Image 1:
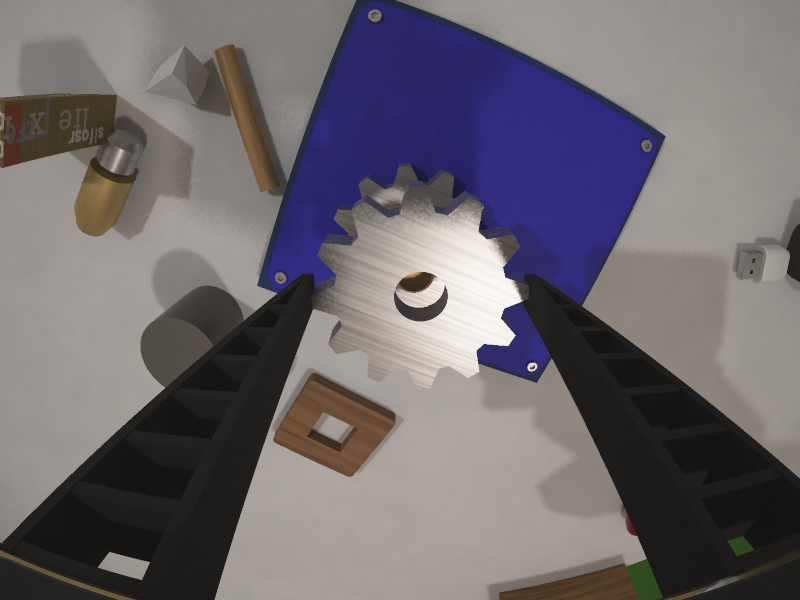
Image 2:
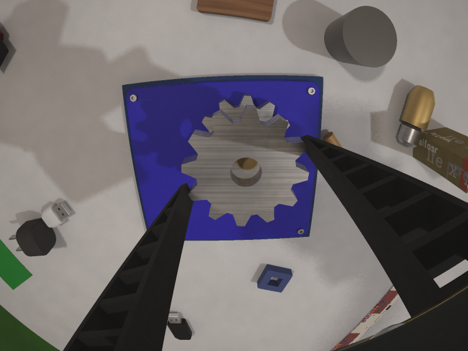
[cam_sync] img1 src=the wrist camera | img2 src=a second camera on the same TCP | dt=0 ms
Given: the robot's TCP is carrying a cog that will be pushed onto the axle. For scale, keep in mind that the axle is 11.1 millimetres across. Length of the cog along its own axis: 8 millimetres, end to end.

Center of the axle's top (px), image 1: (413, 274)
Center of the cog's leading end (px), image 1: (419, 284)
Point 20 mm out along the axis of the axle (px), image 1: (416, 305)
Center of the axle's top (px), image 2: (247, 159)
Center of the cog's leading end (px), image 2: (245, 165)
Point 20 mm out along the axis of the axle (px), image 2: (249, 177)
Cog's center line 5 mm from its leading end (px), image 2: (245, 169)
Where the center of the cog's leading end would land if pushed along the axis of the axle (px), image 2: (244, 160)
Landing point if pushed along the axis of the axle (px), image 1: (418, 275)

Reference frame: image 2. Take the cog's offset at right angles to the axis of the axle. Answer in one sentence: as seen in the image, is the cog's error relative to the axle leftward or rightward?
Its error is leftward.

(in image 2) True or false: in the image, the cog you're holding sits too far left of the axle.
True

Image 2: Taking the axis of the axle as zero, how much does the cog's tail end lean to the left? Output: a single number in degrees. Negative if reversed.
0
